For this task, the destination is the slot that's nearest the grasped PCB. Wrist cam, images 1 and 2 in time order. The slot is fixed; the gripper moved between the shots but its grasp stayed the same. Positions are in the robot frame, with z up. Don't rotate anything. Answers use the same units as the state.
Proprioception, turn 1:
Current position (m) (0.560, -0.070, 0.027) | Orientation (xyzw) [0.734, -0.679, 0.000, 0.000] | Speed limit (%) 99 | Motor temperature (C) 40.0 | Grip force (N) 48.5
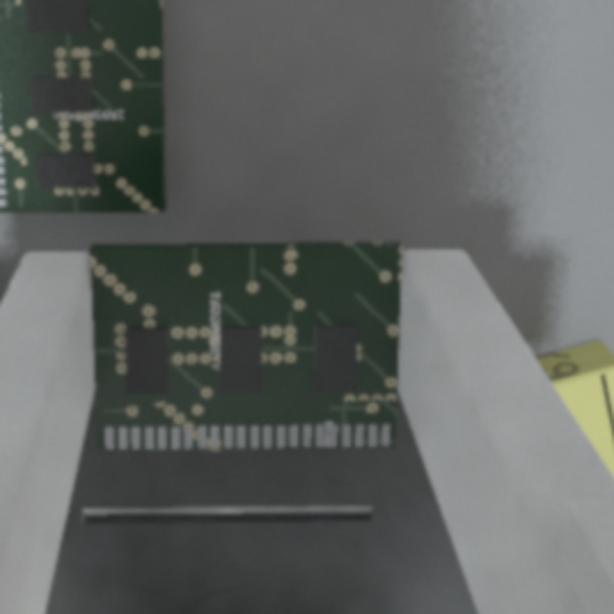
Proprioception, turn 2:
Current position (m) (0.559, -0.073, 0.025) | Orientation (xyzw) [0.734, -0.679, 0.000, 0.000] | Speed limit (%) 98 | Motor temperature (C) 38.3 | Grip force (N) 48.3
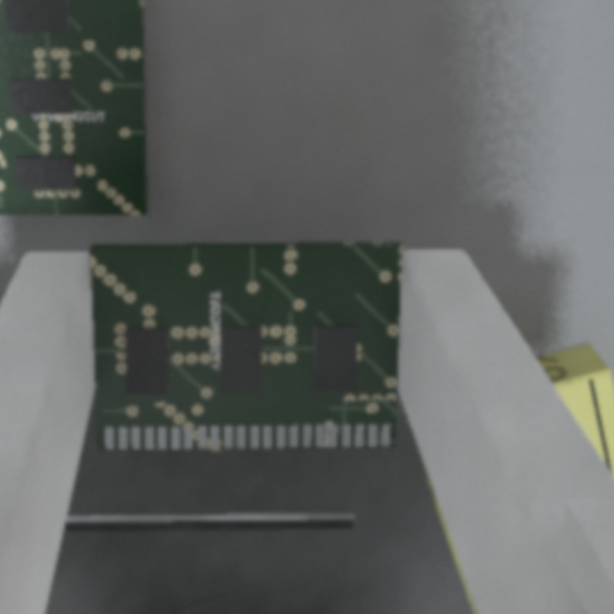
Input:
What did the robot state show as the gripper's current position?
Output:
(0.559, -0.073, 0.025)
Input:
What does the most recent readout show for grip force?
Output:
48.3 N
